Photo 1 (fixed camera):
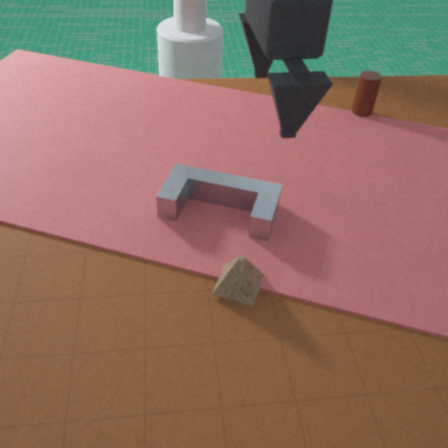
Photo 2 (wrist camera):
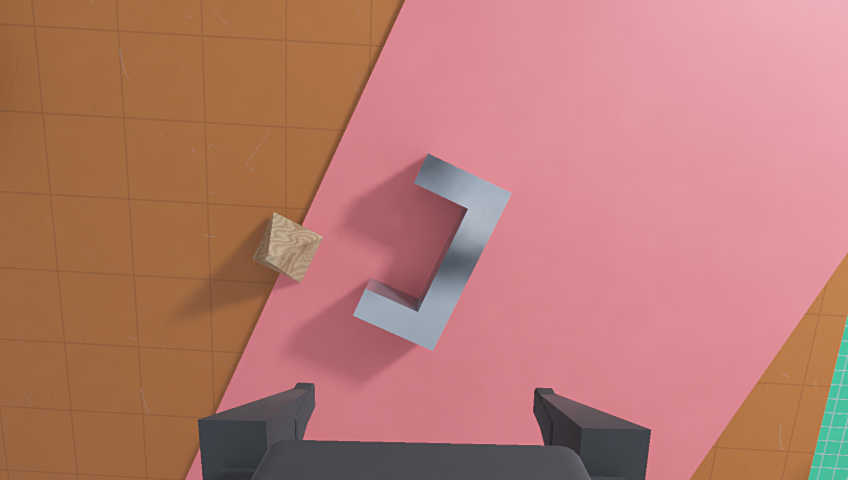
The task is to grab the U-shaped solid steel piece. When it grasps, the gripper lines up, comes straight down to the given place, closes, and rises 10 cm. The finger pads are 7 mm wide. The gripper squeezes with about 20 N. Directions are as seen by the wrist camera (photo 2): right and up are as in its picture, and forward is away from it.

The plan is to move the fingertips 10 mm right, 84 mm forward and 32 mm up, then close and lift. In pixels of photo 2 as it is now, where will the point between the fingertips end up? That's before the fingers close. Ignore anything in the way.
[442, 285]

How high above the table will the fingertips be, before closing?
14 mm

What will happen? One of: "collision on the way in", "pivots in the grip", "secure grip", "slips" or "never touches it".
collision on the way in
